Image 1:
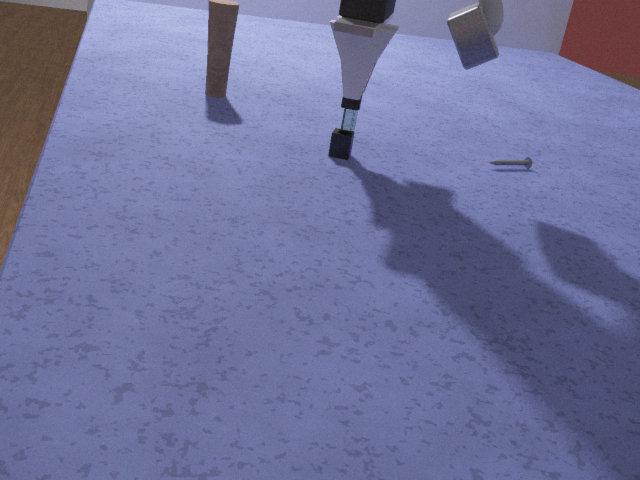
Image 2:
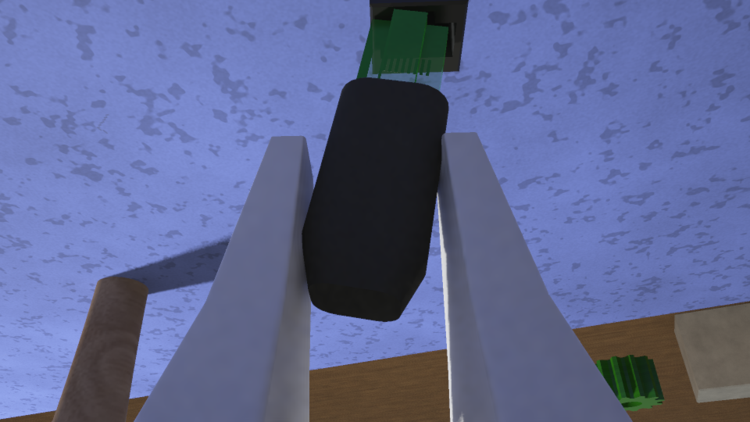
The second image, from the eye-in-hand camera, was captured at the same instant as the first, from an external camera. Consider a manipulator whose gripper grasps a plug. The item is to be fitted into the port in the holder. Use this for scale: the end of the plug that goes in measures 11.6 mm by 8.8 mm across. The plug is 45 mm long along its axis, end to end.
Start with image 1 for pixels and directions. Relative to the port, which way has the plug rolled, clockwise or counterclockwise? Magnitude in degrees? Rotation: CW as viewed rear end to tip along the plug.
Clockwise, 1 deg
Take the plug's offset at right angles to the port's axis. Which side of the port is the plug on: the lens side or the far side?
the far side
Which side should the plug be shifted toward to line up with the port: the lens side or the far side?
the lens side
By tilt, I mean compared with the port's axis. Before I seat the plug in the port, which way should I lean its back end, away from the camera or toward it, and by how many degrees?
Toward the camera, by 11 degrees.
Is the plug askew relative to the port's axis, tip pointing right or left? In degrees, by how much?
Left, 1 deg
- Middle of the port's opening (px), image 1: [343, 132]
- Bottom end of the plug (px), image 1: [346, 130]
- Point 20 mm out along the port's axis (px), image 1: [348, 103]
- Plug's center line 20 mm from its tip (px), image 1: [351, 101]
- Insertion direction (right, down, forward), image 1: [-0.15, 0.90, 0.40]
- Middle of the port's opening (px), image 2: [417, 41]
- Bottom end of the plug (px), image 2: [409, 39]
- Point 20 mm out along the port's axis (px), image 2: [425, 138]
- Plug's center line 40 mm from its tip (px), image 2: [362, 266]
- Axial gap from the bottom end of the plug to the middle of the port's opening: 1.2 mm
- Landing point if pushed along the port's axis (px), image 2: [409, 34]
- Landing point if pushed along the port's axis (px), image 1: [345, 132]
